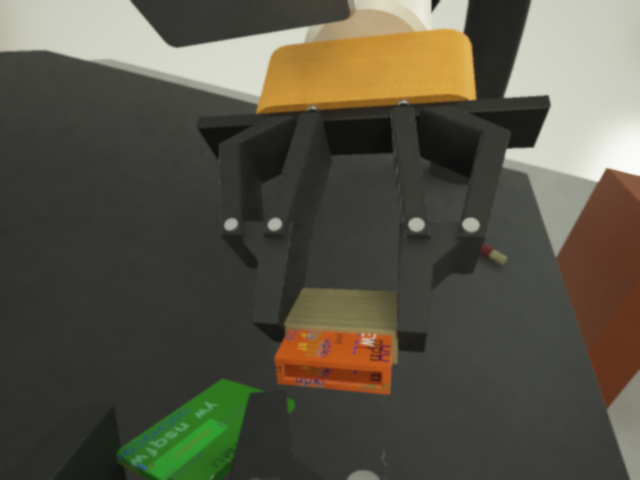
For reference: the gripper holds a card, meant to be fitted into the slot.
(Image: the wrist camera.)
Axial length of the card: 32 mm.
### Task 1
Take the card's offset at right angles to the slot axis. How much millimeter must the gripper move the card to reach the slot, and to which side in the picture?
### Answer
16.5 mm to the right

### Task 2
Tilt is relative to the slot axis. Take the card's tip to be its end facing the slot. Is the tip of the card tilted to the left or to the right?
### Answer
The tip is tilted to the right.

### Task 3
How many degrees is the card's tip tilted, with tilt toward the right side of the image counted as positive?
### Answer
20°

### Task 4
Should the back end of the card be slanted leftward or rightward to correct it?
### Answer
It should be slanted rightward.

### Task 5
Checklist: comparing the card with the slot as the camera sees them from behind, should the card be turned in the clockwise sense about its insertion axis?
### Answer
Yes

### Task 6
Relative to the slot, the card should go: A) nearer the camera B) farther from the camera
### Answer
A

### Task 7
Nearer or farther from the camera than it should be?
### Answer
farther

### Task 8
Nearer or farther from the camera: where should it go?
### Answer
nearer
